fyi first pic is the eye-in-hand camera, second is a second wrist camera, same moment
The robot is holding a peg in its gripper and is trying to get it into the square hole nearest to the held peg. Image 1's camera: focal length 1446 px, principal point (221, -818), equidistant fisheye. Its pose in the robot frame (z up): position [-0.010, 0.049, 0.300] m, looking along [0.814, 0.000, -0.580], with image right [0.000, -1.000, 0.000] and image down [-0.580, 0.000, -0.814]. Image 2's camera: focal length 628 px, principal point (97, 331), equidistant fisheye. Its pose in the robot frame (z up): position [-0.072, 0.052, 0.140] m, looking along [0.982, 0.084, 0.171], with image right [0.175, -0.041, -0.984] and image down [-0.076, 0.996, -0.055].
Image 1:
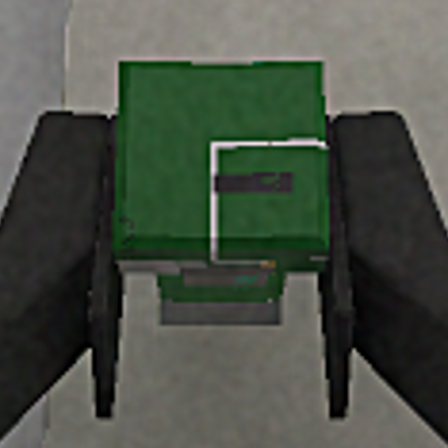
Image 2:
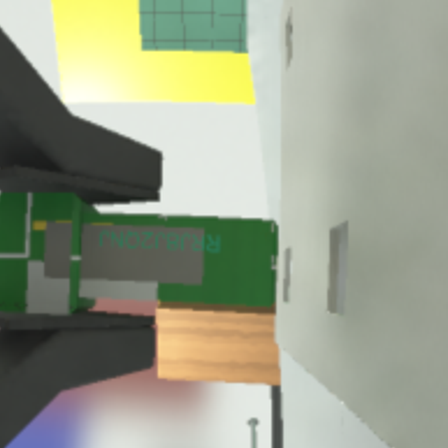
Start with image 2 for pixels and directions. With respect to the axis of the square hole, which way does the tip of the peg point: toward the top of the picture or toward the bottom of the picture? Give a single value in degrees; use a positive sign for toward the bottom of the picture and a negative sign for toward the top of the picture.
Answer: 0
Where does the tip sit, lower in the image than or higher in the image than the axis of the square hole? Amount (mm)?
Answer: 0.1 mm higher
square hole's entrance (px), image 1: (219, 270)
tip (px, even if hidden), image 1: (220, 250)
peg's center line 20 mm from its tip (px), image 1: (221, 210)
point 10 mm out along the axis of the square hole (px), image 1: (219, 253)
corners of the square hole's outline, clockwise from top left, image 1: (159, 215), (279, 215), (282, 324), (157, 324)
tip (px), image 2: (273, 264)
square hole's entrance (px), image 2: (337, 269)
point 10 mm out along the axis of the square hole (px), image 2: (274, 265)
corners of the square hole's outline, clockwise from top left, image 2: (330, 228), (348, 220), (344, 317), (326, 312)
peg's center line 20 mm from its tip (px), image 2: (146, 258)
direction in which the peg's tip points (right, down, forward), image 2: [0.98, 0.06, -0.17]
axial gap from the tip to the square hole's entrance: 10.1 mm
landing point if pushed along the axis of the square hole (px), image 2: (336, 268)
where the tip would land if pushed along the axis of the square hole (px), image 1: (221, 267)
